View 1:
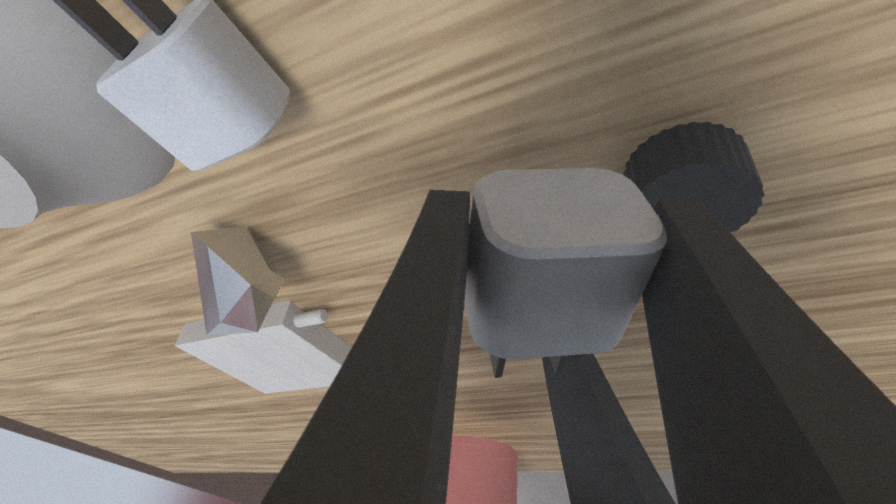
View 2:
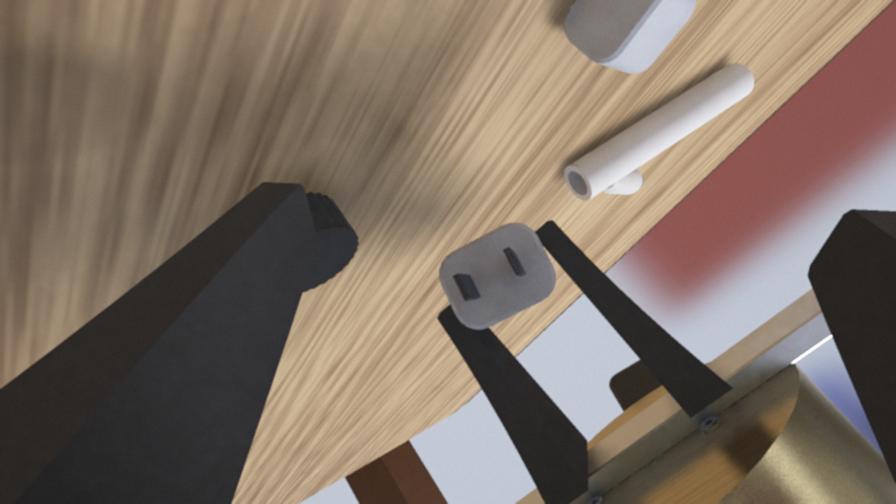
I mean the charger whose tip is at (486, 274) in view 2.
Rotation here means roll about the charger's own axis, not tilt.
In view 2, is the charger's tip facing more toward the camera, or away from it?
Toward

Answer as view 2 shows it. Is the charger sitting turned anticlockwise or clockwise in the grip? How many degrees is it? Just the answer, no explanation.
Clockwise, 12.7°
